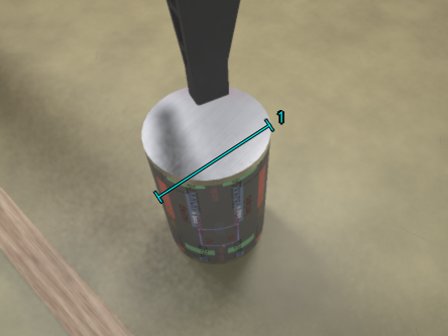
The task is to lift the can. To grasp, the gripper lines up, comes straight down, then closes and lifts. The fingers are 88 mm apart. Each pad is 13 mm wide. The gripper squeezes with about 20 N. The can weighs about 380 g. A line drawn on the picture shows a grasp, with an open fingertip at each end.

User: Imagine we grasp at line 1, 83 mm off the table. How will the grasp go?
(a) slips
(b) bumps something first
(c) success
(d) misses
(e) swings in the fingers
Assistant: c
